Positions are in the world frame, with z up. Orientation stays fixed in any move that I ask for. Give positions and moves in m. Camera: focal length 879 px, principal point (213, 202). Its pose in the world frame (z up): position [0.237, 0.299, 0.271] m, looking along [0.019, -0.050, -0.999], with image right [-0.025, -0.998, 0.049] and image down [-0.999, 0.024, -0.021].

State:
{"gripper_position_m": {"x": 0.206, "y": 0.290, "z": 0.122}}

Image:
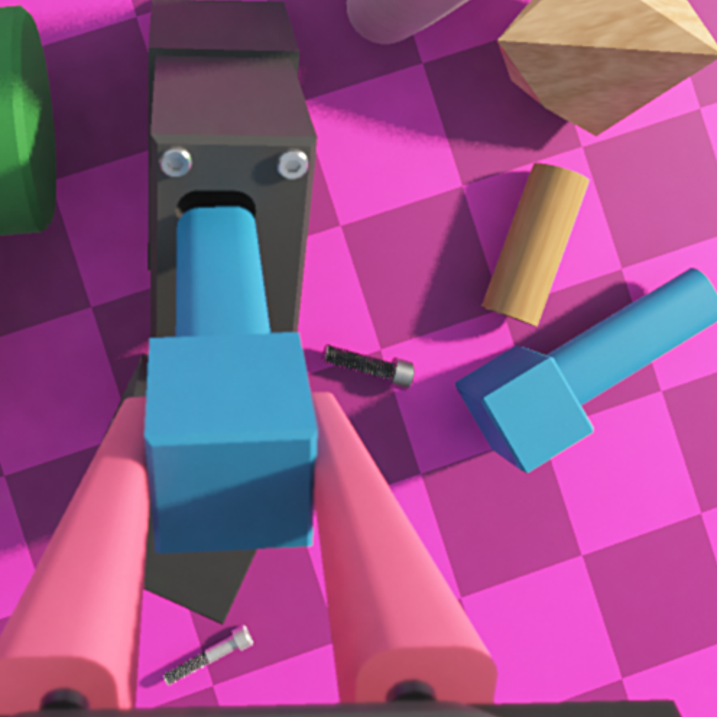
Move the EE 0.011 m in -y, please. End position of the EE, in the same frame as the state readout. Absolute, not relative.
{"x": 0.206, "y": 0.279, "z": 0.122}
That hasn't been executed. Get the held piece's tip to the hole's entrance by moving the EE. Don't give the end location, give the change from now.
{"x": 0.004, "y": 0.000, "z": 0.000}
